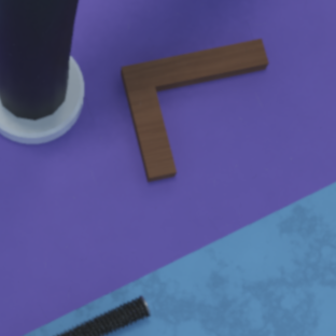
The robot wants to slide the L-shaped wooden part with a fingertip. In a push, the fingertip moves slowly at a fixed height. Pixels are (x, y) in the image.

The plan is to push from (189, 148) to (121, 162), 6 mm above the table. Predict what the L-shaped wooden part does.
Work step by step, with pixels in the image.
In the image, it goes mostly left.
The center of mass is at (177, 93).
The push's line passes below the center of mass.
Pushing left, below the center of mass, turns it clockwise.
Answer: It slides, and turns clockwise by about 35° (seen from above).
